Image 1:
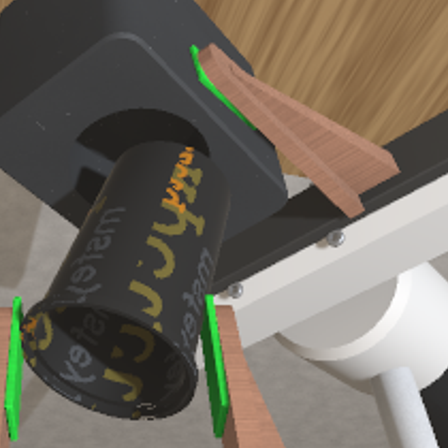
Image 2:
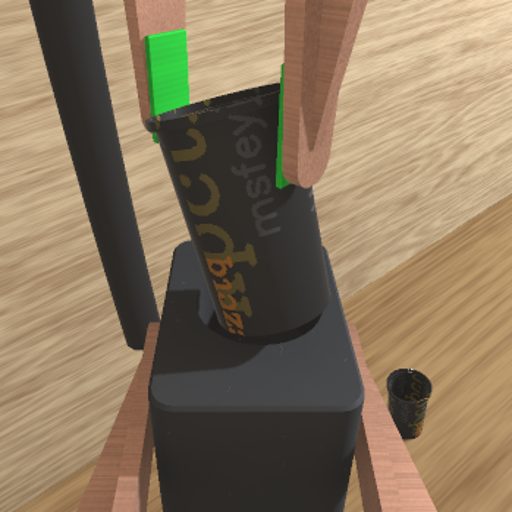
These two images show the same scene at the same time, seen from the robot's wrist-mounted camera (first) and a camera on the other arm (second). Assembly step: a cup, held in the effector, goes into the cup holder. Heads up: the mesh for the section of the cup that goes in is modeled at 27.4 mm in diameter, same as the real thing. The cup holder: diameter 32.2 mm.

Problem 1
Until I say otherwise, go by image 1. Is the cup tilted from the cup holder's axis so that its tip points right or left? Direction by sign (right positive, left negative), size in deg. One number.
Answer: 19

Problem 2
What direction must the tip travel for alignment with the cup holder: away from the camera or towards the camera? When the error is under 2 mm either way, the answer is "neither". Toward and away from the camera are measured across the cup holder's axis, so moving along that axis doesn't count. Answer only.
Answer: Towards
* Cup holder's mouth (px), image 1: [138, 165]
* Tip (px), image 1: [170, 190]
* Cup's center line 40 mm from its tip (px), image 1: [118, 327]
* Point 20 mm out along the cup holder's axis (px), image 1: [144, 229]
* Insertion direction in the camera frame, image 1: [-0.01, -0.69, 0.72]
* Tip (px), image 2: [273, 304]
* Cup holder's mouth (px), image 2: [259, 300]
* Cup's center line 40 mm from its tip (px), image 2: [232, 141]
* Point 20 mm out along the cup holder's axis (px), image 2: [261, 234]
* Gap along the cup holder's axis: 5 mm
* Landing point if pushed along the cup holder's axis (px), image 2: [272, 318]
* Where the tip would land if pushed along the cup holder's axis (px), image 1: [168, 176]

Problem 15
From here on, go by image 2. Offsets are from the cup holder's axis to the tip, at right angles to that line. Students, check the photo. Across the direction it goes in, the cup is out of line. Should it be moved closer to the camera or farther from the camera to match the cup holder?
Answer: Farther

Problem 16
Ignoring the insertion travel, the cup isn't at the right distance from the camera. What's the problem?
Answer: It's too close to the camera.

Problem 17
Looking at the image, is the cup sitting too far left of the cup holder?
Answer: No

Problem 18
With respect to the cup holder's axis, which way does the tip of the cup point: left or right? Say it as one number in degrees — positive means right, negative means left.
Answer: 15

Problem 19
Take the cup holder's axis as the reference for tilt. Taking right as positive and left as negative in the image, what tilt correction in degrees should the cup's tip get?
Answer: -15°
